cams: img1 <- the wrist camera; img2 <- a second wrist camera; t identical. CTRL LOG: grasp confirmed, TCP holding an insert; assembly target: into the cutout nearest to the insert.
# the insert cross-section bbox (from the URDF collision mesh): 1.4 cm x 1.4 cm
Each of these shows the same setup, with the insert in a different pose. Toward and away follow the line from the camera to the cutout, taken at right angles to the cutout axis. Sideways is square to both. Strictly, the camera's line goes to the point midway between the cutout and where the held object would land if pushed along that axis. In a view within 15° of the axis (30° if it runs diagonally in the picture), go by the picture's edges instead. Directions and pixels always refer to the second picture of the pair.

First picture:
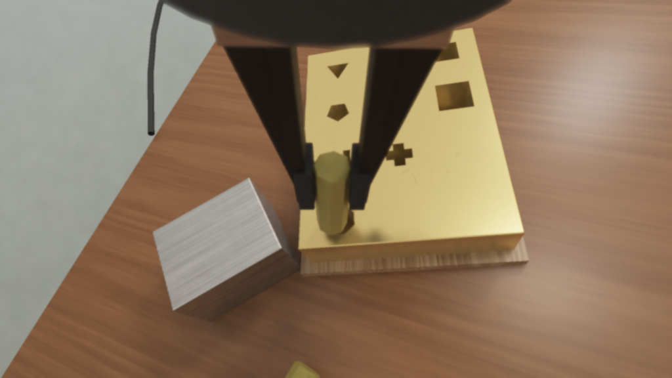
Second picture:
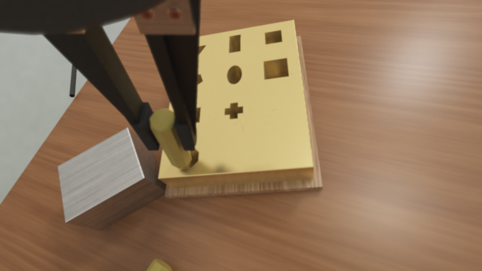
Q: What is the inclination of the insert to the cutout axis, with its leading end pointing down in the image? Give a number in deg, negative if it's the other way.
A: 9
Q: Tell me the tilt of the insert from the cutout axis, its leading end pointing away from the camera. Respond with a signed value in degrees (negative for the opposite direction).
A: 9
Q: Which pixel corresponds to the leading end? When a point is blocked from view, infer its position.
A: [181, 158]
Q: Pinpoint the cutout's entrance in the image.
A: [187, 157]

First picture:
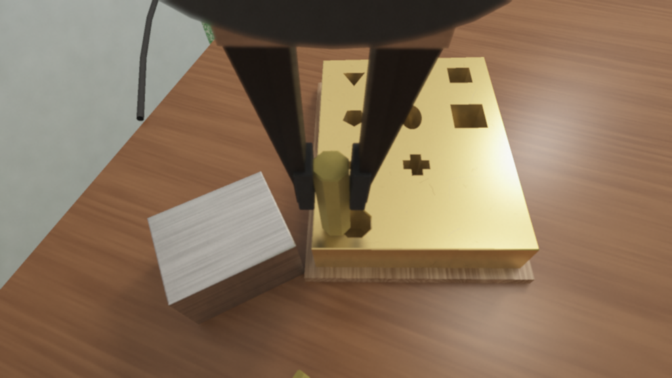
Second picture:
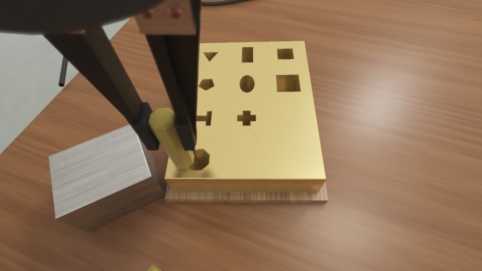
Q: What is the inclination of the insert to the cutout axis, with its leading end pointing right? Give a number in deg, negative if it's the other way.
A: 1
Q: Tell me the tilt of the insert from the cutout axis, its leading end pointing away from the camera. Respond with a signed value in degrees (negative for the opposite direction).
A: 2
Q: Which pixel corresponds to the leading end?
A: [184, 159]
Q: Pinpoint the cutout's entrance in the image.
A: [197, 159]
